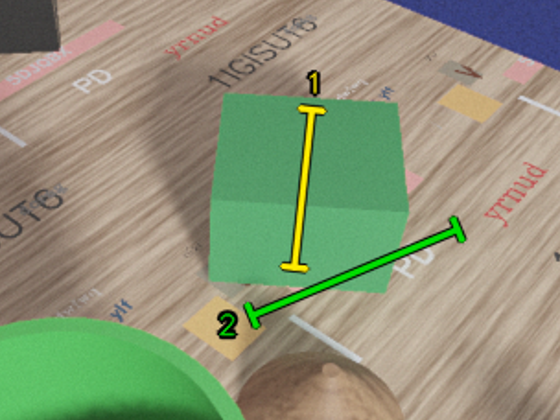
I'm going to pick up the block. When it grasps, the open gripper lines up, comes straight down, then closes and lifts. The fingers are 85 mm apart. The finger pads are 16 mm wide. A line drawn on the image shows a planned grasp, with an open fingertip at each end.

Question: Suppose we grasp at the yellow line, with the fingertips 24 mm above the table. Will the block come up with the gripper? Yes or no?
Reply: Yes
